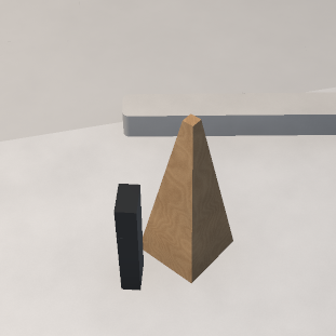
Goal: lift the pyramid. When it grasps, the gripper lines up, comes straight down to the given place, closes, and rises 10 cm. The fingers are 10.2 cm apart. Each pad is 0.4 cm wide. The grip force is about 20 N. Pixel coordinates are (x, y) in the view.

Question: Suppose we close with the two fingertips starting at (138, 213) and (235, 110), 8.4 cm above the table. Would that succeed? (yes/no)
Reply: yes
